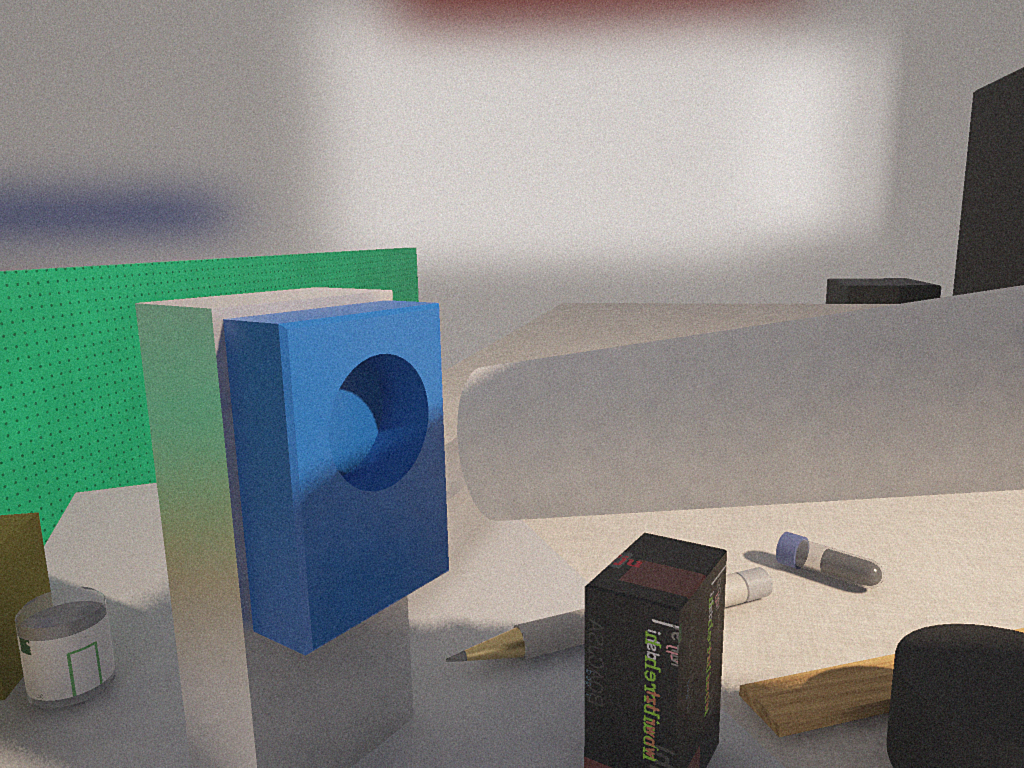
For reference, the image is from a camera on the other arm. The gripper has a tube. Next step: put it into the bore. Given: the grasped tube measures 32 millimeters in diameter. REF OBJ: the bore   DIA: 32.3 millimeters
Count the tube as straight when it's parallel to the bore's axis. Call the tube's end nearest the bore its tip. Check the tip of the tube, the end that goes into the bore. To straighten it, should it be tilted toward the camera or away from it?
Away from it
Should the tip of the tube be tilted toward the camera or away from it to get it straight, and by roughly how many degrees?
Away from the camera, 9°
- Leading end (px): (493, 442)
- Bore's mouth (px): (382, 422)
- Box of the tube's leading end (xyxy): [457, 366, 523, 520]
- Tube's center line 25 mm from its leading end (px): (609, 430)
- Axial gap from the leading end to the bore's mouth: 32 mm
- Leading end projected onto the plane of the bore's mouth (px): (382, 422)
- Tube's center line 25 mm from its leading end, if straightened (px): (600, 462)
